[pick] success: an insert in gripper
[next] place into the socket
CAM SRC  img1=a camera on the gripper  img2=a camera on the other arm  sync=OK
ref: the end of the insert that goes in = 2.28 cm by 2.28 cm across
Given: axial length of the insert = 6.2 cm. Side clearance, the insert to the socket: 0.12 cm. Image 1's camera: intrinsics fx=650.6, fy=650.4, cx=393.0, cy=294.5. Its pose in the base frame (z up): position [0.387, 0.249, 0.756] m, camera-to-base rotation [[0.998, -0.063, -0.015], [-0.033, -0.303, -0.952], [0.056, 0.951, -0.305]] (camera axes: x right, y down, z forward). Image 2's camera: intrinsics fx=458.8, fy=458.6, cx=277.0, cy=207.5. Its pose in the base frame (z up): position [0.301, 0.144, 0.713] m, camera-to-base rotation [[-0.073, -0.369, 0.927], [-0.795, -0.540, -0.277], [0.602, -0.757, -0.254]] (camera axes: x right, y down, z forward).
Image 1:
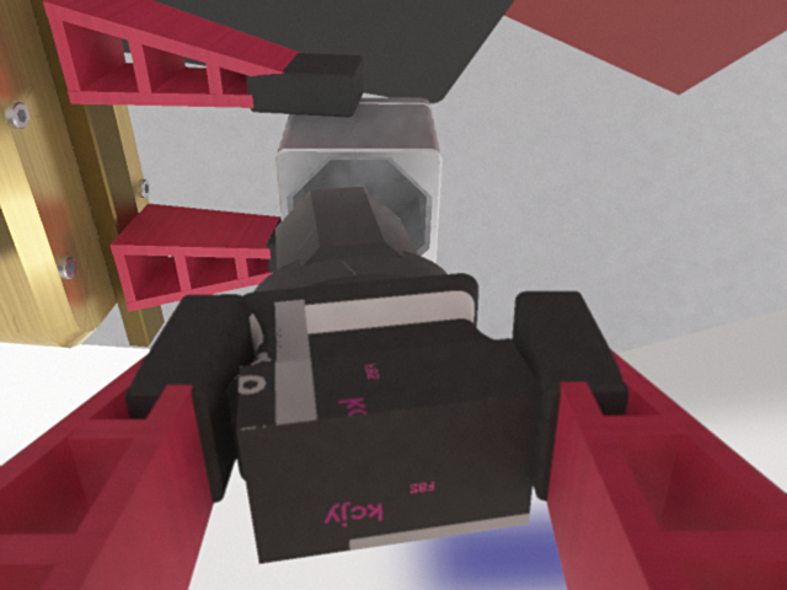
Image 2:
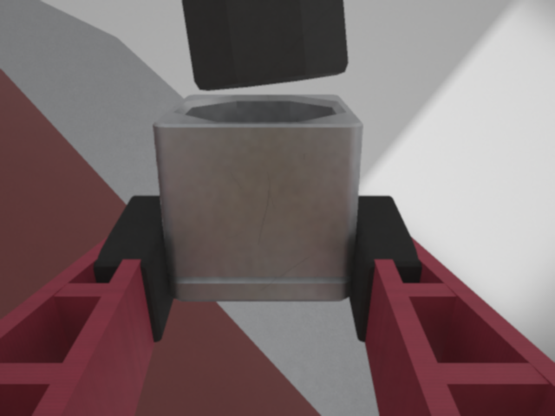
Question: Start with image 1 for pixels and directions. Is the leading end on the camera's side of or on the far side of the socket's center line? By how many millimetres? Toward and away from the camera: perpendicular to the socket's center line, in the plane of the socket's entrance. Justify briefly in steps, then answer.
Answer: Image 1: leading end at (339, 244), socket at (360, 223)
Image 2: leading end at (272, 82), socket at (261, 106)
Let g be the gap along the axis, d the offset away from image 1's camera, and s the offset to the right in image 1
s ≈ -3.7 mm
In image 1 it looks 4.0 mm out along the axis: 0.48 g + 0.88 d + 0.03 s = 4.0
In image 2 it looks 3.7 mm out along the axis: 0.99 g - 0.02 d + 0.16 s = 3.7
Solving: g = 4.4 mm, d = 2.3 mm
=> Far side, 2.3 mm
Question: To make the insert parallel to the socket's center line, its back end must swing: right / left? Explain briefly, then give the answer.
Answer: Leading end at (339, 244)
50 mm back along its center line: (379, 409)
If it were straight, that would be at (321, 449)
The difference has a component of 54.4 px right
At about 8.16 px/mm, that's 54.4 / 8.16 = 6.7 mm
Its back end leans asin(6.7 / 50) = 8° that way, so its leading end points left
=> Left
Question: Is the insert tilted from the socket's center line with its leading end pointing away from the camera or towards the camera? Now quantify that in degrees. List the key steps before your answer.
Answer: If it were straight, the insert would be seen about 31° from end-on
It's seen about 24° from end-on
Its back end leans 31 - 24 = 7° towards the camera, so its leading end points away from the camera
=> Away, 7°
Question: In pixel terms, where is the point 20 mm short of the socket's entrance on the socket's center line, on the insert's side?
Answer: (358, 282)
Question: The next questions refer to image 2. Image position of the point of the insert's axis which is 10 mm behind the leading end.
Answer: (264, 14)
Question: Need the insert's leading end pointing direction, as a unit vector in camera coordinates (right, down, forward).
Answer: [0.12, 0.97, 0.23]
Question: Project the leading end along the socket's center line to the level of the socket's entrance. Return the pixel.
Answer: (272, 110)
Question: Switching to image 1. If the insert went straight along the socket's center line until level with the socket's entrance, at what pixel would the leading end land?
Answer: (340, 232)
